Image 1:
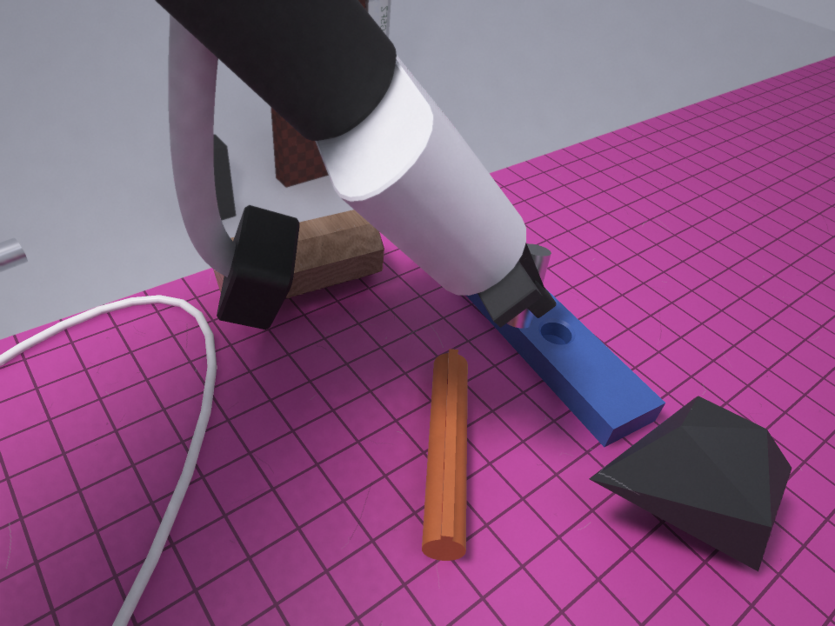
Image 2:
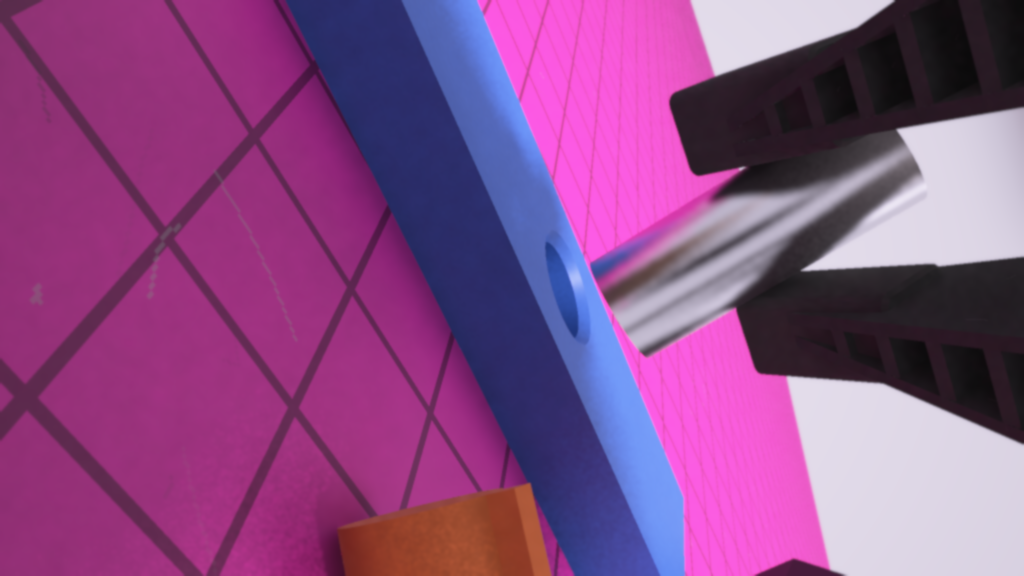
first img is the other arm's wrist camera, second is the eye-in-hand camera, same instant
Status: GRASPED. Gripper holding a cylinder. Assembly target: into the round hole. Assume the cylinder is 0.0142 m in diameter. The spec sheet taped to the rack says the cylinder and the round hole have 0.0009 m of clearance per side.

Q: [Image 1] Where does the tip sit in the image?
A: (517, 320)
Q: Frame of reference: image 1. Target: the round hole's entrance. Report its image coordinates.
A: (557, 331)
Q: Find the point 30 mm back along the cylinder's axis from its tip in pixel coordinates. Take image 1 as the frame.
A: (532, 264)
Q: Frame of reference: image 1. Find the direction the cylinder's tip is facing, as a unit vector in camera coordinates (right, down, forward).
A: [-0.16, 0.87, 0.46]
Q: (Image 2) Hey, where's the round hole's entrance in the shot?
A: (568, 287)
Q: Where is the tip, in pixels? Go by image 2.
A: (619, 310)
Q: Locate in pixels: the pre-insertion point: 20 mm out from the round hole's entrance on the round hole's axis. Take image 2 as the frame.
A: (691, 250)
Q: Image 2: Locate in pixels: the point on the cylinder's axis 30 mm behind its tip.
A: (835, 181)
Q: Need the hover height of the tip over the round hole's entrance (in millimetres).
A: 12.0 mm
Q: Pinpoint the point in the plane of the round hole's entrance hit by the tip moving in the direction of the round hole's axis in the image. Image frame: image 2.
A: (532, 334)
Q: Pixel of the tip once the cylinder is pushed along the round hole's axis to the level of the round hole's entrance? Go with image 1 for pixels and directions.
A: (512, 338)
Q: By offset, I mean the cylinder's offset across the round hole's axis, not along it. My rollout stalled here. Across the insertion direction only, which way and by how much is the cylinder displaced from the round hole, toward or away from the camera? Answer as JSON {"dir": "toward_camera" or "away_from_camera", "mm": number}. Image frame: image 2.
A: {"dir": "toward_camera", "mm": 24.4}
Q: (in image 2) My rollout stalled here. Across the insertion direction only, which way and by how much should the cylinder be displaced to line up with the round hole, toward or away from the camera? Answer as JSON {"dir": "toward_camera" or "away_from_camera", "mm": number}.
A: {"dir": "away_from_camera", "mm": 24.4}
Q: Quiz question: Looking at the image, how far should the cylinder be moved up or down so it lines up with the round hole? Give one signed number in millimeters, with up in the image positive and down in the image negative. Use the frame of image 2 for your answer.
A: +5.1 mm
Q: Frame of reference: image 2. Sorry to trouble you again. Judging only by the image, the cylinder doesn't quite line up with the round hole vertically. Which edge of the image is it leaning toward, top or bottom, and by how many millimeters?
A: Bottom, 5.1 mm
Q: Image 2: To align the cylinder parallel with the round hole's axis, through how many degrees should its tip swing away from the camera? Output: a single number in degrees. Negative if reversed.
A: 5
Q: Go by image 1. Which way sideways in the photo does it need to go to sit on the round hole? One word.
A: right
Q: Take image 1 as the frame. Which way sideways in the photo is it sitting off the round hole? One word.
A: left
